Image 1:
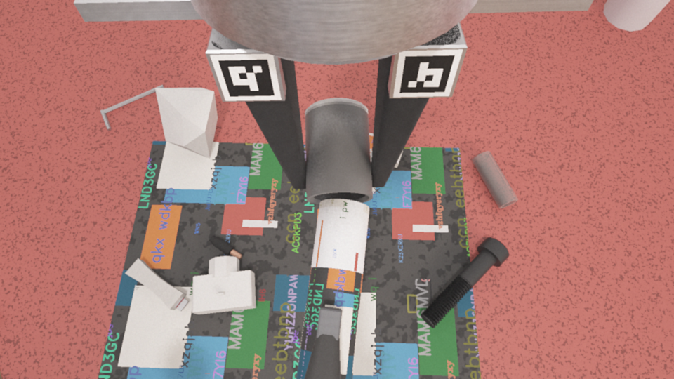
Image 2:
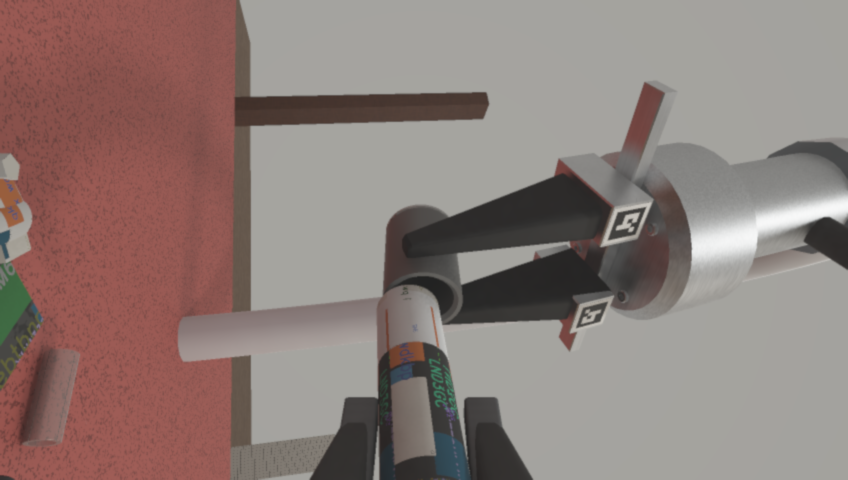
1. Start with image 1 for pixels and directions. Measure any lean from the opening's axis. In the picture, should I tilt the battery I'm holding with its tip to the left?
Yes

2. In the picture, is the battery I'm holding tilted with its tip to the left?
No

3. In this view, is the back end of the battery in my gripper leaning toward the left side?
Yes

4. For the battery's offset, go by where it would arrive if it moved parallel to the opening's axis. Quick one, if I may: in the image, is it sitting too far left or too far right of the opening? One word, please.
right

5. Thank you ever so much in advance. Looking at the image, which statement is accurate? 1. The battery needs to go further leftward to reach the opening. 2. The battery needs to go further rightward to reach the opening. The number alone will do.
1

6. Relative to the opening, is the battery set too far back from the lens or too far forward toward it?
Too far back from the lens, 5.0 mm.

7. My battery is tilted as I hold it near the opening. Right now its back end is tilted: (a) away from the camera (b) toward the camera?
b
